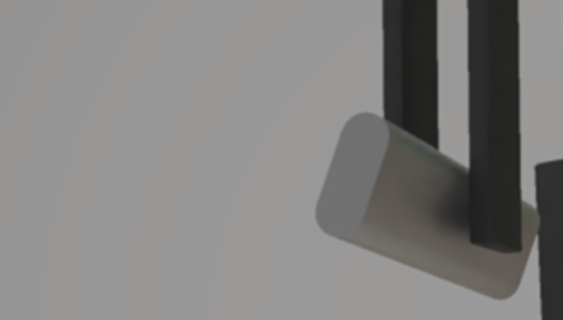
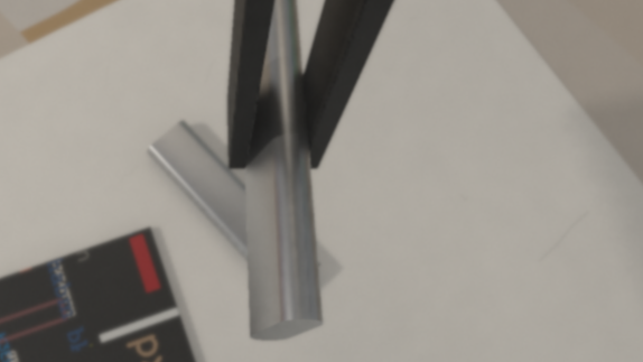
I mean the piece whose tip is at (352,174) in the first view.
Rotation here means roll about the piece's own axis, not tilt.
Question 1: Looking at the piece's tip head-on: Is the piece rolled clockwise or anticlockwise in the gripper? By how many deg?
Clockwise, 19 deg
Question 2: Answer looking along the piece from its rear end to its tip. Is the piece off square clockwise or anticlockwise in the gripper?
Anticlockwise
